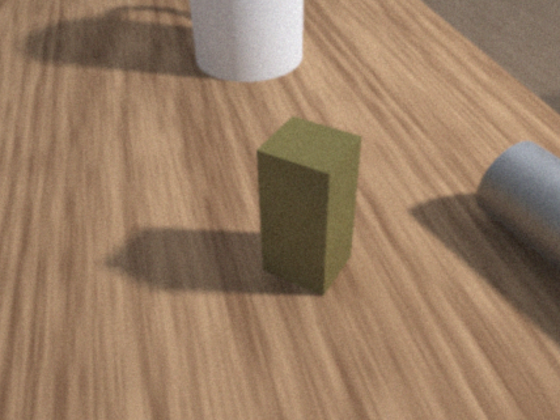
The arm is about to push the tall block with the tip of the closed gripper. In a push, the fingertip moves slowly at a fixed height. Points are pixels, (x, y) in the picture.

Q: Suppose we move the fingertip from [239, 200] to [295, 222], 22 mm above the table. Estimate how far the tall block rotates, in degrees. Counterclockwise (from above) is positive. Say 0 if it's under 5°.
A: 0
